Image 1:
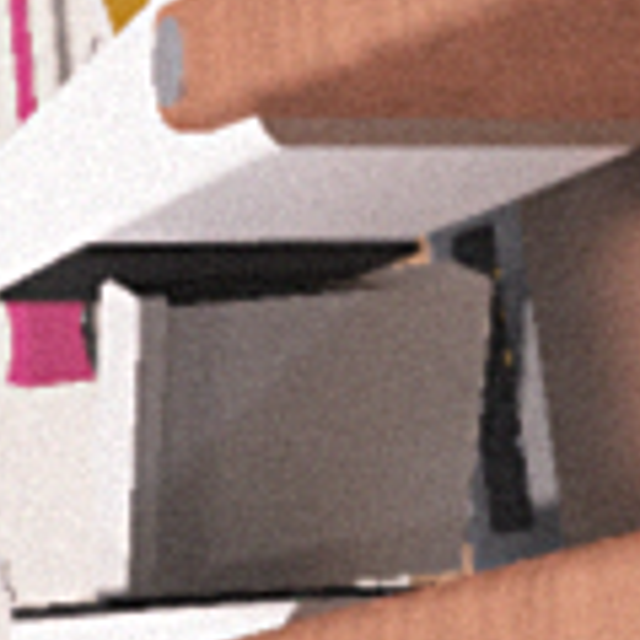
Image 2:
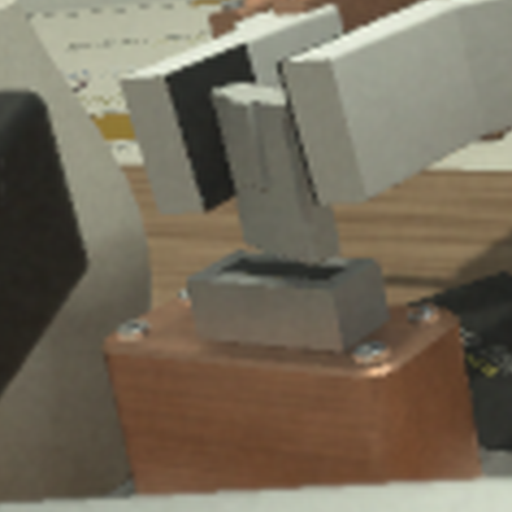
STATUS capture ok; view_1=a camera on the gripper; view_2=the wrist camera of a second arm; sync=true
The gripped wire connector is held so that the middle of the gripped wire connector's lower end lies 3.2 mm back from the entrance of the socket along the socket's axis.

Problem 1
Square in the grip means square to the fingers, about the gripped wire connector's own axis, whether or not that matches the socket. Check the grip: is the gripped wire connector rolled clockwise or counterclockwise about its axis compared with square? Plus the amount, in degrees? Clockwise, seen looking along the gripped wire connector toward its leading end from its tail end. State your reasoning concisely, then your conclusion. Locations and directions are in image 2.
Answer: Across its leading end, its midline runs from [277, 256] to [307, 245]
Square in the fingers, that would run from [282, 256] to [303, 245]
So it's rolled about 23° clockwise
So: Clockwise, 23°
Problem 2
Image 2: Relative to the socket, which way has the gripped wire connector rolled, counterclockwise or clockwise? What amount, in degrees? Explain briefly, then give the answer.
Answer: Across its leading end, its midline runs from [277, 256] to [307, 245]
Matched to the socket, that would run from [282, 256] to [303, 245]
So it's rolled about 23° clockwise
So: Clockwise, 23°
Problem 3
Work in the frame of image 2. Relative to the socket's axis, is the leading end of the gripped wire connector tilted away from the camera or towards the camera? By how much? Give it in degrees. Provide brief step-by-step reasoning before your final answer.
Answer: If it were straight, the gripped wire connector would be seen about 71° from end-on
It's seen about 74° from end-on
Its tail end leans 74 - 71 = 3° away from the camera, so its leading end points towards the camera
So: Towards, 3°
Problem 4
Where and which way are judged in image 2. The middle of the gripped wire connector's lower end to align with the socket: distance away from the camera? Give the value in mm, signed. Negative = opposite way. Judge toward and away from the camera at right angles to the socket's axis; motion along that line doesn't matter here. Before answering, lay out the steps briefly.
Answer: Image 2: leading end at [292, 250], socket at [282, 269]
Image 1: leading end at [460, 417], socket at [492, 381]
Let g be the gap along the axis, d the offset away from image 2's camera, and s the offset to the right in image 2
s ≈ 2.1 mm
In image 2 it looks 2.6 mm out along the axis: 0.95 g + 0.33 d = 2.6
In image 1 it looks 2.2 mm across the axis (down is positive): -0.68 d + 0.73 s = 2.2
Solving: g = 3.1 mm, d = -1.0 mm
So: 1.0
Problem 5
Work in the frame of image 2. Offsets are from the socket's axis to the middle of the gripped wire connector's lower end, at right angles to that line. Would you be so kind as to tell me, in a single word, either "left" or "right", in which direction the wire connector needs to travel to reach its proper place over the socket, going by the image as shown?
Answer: left
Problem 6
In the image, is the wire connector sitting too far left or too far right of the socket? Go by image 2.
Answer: Right
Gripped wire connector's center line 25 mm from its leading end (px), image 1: [129, 452]
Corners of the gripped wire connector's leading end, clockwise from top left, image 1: [454, 260], [496, 279], [465, 571], [427, 545]
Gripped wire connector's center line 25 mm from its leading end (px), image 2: [261, 100]
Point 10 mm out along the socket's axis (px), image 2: [271, 211]
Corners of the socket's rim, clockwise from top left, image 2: [216, 272], [240, 258], [349, 266], [326, 280]
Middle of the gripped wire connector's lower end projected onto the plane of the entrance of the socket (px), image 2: [296, 269]
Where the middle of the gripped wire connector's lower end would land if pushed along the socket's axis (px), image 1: [500, 412]
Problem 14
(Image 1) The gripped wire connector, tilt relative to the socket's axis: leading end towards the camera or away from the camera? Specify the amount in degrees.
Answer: Away, 1°
